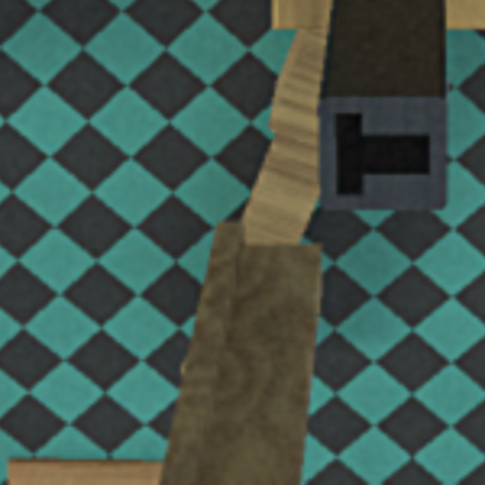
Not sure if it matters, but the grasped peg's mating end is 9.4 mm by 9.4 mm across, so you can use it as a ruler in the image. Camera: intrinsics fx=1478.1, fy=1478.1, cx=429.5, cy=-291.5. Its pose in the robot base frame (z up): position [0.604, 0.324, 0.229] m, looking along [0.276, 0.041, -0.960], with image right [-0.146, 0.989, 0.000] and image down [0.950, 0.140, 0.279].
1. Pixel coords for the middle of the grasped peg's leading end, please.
(270, 263)
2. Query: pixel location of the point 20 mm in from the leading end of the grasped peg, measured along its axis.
(244, 427)
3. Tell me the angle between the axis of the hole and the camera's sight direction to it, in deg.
33°
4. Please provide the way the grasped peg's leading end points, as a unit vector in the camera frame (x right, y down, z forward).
[0.00, -0.29, 0.96]
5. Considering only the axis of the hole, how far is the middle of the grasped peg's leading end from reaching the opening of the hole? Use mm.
17.1 mm
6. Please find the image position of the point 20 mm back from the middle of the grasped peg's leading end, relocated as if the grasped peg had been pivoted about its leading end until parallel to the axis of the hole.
(244, 425)
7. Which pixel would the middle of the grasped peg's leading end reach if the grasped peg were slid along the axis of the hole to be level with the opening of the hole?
(287, 157)
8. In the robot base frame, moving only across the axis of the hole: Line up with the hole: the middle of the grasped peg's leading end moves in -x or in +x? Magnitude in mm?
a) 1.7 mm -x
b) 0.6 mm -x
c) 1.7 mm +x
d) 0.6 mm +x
a
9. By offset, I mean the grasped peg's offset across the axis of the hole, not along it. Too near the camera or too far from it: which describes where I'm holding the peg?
Too far from it.
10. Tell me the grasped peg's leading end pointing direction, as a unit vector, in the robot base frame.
[-0.01, 0.00, -1.00]
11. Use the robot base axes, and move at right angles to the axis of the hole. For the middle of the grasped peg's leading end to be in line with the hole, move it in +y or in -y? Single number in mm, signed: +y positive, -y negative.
9.6
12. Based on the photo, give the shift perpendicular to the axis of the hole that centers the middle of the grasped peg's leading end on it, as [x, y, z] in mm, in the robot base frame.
[-1.7, 9.6, 0.0]
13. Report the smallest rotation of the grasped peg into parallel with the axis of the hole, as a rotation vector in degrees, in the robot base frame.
[0, 0, 0]
